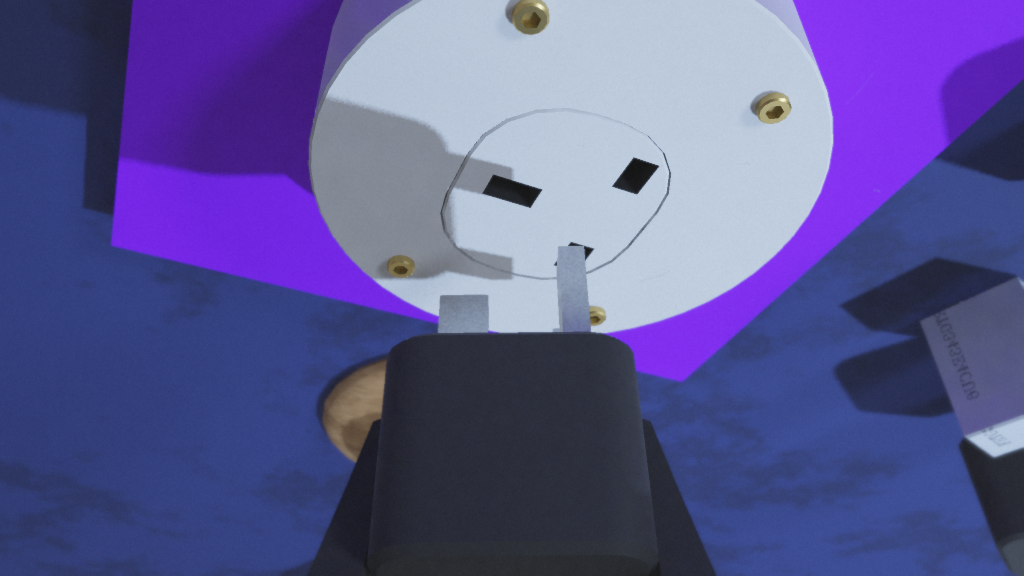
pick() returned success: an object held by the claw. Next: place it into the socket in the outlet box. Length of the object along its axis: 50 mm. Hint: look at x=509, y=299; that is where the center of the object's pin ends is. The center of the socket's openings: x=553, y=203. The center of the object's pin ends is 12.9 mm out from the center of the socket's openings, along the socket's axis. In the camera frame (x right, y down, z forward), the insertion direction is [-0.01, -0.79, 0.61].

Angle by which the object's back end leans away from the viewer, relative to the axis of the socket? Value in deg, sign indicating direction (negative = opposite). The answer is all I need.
0
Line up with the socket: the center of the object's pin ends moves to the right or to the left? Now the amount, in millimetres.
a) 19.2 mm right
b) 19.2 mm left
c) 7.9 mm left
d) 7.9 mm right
d
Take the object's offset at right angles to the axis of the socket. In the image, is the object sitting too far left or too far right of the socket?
Left
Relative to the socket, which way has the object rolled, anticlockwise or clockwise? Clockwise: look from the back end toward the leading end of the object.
Anticlockwise
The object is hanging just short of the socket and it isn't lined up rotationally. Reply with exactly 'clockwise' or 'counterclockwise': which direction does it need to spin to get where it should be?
clockwise
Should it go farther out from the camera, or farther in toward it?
Farther in toward the camera, 9.2 mm.
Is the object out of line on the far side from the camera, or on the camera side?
On the far side from the camera, 9.2 mm.
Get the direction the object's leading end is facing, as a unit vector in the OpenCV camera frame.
[-0.01, -0.79, 0.61]
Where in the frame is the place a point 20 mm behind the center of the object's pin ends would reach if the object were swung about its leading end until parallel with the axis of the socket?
x=510, y=403
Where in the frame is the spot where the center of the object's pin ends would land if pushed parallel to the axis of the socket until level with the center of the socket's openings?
x=508, y=241
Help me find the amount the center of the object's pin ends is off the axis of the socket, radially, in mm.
12.1
